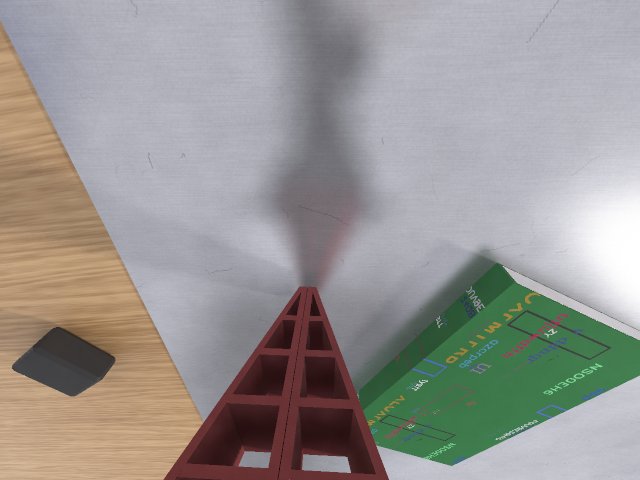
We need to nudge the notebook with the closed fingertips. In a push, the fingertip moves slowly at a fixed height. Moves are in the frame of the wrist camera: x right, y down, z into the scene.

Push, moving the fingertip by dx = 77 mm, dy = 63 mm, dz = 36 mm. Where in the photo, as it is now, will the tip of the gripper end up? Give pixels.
(441, 391)

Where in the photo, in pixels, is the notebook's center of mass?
(468, 391)

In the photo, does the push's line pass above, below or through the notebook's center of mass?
Below it

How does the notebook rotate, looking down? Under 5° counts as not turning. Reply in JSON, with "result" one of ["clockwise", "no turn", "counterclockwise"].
{"result": "counterclockwise"}

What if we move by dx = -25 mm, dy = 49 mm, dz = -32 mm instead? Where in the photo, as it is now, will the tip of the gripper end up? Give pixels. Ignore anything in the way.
(231, 464)

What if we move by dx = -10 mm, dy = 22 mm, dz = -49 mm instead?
(264, 415)
